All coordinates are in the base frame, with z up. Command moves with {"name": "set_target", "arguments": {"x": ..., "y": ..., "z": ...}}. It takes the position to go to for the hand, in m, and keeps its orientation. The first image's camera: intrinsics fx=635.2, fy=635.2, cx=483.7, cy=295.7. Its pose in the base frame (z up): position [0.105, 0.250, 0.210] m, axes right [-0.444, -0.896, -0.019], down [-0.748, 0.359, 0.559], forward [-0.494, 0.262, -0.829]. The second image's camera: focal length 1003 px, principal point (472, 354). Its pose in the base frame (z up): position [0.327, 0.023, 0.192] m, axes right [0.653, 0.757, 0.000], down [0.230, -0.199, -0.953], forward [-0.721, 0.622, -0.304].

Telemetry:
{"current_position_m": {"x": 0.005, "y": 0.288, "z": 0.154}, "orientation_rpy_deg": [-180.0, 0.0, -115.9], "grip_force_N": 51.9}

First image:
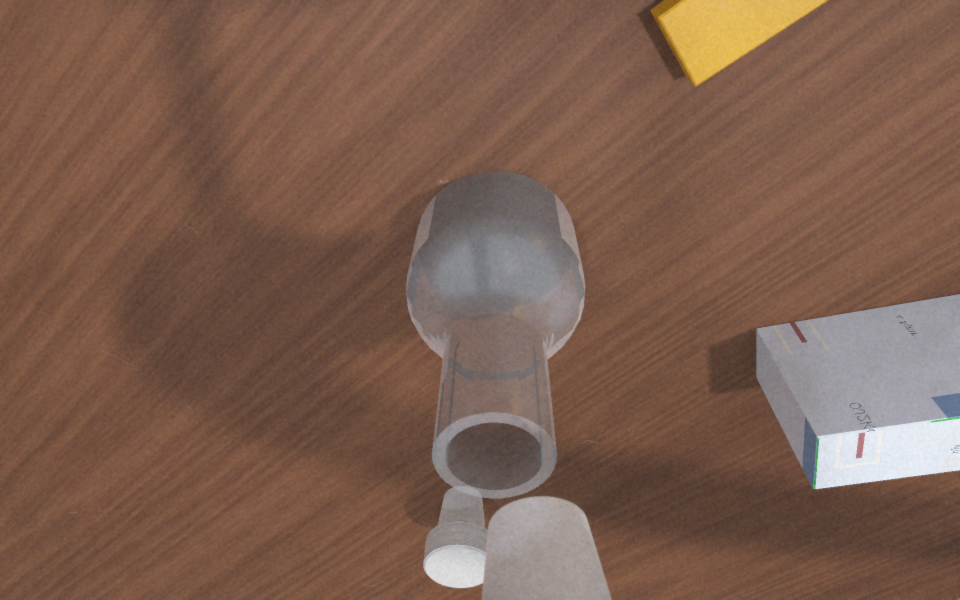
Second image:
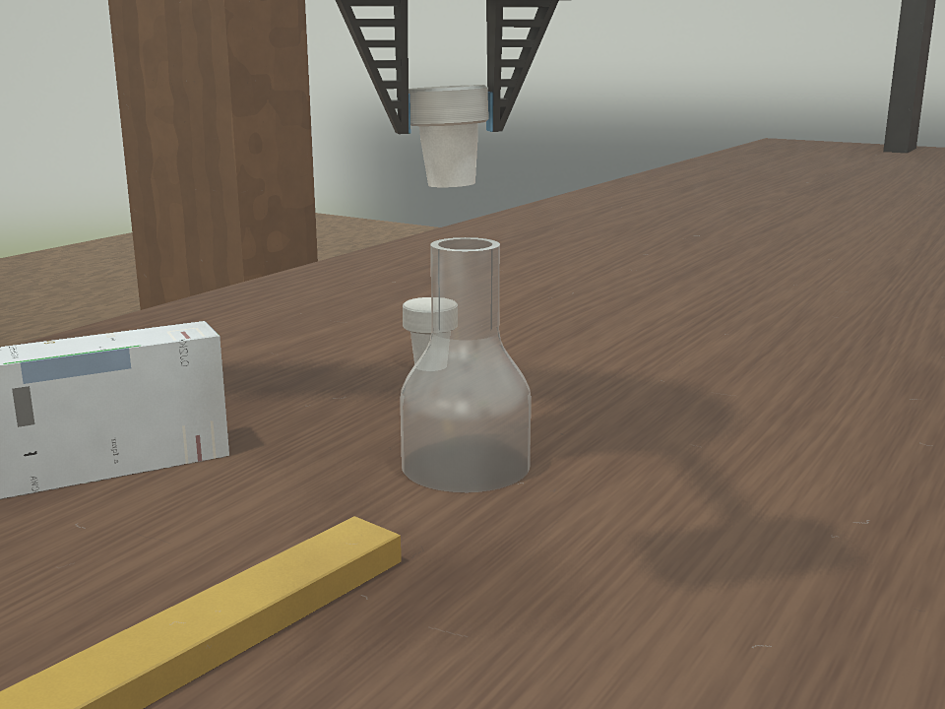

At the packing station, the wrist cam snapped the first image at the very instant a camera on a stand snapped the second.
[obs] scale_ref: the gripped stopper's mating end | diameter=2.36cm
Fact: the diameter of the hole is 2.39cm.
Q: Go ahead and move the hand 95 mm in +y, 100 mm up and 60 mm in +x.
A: {"name": "set_target", "arguments": {"x": 0.065, "y": 0.383, "z": 0.254}}
